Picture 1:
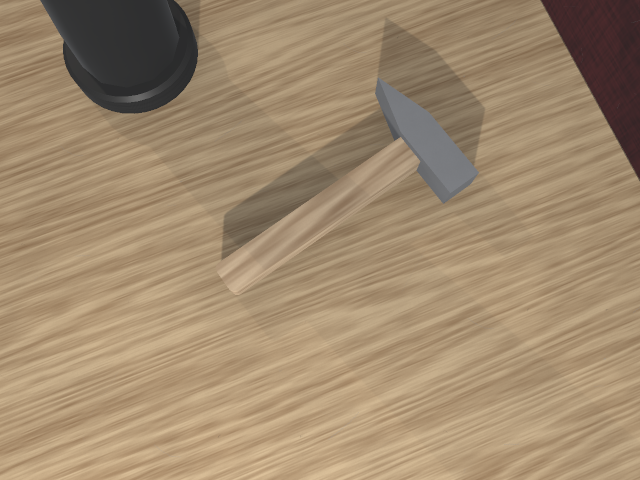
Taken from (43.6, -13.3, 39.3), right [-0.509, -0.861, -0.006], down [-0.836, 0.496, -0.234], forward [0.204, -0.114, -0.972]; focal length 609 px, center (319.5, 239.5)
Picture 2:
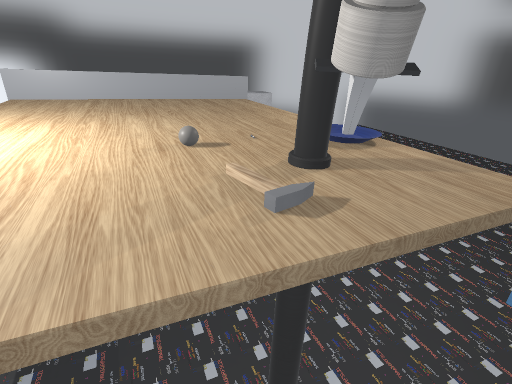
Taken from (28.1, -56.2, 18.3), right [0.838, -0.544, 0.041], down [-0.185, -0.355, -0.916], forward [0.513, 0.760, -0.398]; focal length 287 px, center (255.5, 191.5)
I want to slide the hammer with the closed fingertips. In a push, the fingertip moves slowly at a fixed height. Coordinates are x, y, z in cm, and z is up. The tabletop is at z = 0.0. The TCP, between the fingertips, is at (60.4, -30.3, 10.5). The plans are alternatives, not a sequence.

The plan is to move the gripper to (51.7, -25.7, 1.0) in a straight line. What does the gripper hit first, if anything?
The hammer

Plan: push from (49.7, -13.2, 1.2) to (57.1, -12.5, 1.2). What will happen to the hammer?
It slides, and turns clockwise by about 25° (seen from above).

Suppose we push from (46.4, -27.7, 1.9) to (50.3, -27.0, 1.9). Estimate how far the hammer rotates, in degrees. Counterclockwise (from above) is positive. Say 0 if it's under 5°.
0
